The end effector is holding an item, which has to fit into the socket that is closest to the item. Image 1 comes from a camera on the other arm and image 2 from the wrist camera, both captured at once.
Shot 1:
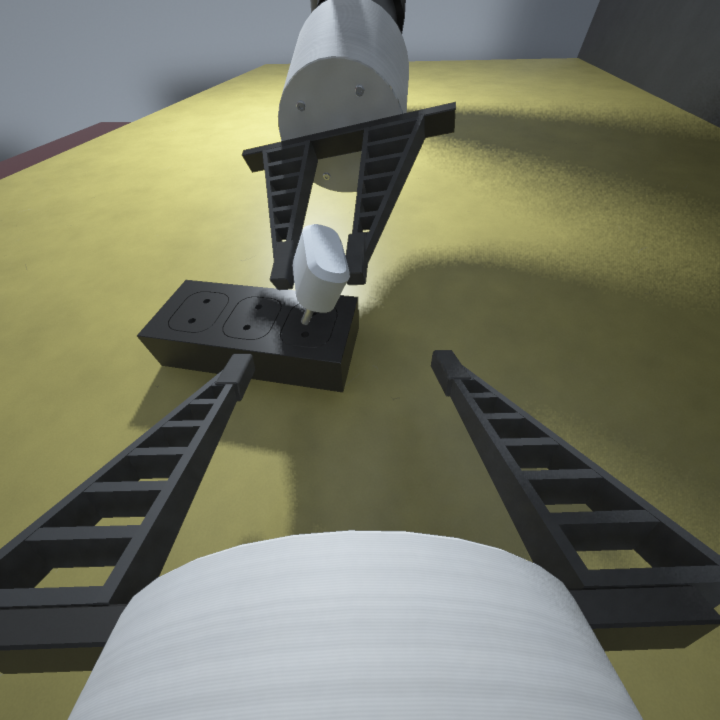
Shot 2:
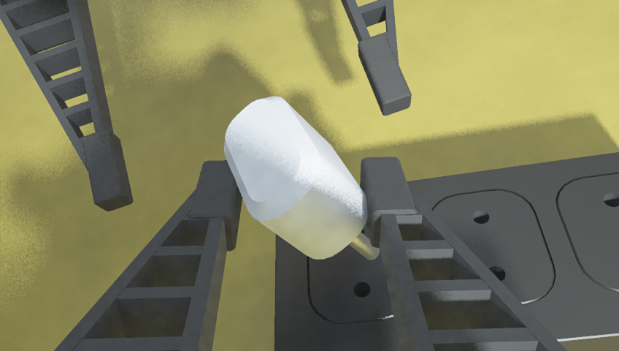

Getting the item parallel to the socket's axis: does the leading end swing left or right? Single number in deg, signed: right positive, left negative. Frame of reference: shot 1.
22.8
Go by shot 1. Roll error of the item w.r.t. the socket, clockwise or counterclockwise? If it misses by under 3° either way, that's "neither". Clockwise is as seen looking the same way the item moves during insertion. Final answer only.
counterclockwise
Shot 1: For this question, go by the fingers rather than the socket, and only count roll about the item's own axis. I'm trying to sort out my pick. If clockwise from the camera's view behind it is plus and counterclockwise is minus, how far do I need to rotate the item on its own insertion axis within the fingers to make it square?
22.8°
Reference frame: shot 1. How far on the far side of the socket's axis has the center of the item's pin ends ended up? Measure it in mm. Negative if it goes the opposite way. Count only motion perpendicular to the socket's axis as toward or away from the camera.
-1.1
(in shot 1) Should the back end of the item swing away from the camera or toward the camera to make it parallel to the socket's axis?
away
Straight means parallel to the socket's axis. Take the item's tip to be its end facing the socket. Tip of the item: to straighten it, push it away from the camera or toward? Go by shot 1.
Toward
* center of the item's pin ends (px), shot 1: (303, 309)
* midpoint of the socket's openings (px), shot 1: (309, 323)
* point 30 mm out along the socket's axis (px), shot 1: (301, 282)
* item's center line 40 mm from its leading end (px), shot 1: (325, 252)
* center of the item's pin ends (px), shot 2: (358, 230)
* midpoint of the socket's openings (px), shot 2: (359, 260)
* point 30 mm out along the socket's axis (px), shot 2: (344, 198)
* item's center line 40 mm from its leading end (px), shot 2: (268, 153)
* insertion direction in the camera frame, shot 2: [0.19, 0.63, 0.76]
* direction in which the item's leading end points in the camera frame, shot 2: [0.58, 0.50, 0.65]
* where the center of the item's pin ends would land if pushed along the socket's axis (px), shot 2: (363, 254)
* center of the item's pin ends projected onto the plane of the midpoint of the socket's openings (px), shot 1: (306, 325)
